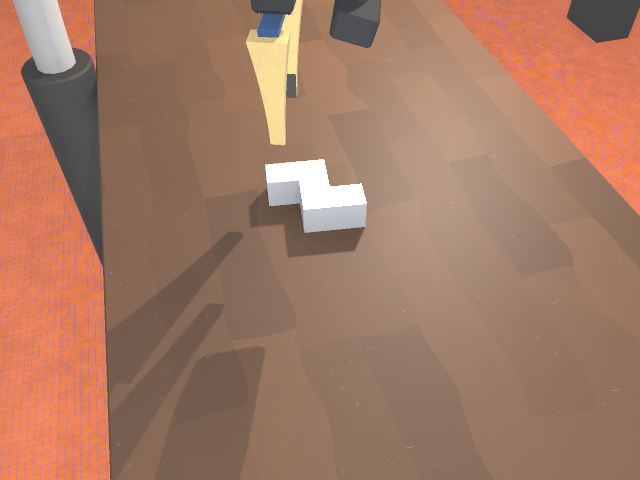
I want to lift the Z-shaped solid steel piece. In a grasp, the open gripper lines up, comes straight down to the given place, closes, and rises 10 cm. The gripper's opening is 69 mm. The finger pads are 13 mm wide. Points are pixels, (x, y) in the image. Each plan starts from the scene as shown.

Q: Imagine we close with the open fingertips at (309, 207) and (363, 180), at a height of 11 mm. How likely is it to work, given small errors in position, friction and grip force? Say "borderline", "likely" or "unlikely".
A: unlikely

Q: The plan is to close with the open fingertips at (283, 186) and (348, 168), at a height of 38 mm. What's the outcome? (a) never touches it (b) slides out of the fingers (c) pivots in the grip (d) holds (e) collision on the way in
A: a
